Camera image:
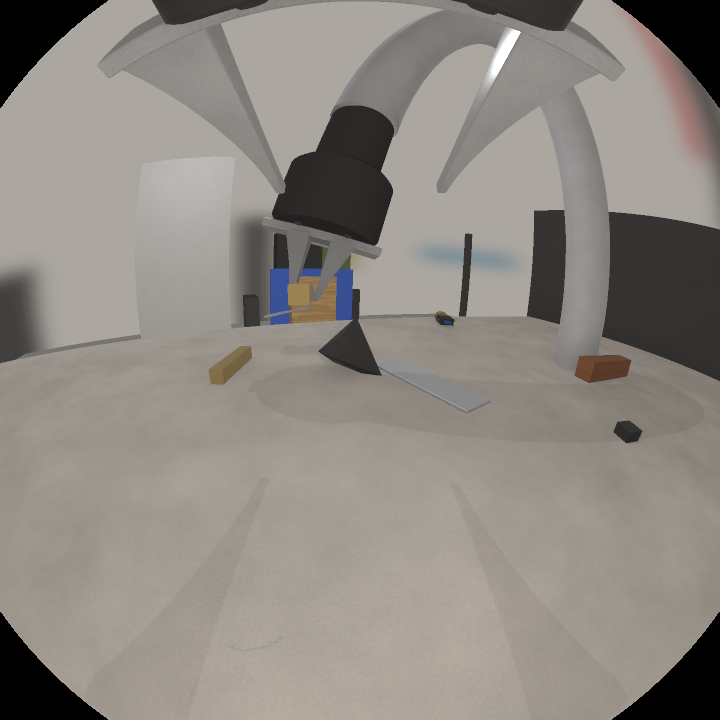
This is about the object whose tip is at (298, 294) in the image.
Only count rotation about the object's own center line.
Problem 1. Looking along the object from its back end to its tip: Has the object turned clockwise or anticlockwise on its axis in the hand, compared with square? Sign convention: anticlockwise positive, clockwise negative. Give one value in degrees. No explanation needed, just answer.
-16.5
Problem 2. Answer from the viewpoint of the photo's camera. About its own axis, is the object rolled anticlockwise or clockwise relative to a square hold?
anticlockwise
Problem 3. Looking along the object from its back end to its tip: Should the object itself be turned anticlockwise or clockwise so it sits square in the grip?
anticlockwise
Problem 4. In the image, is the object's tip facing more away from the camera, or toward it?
toward
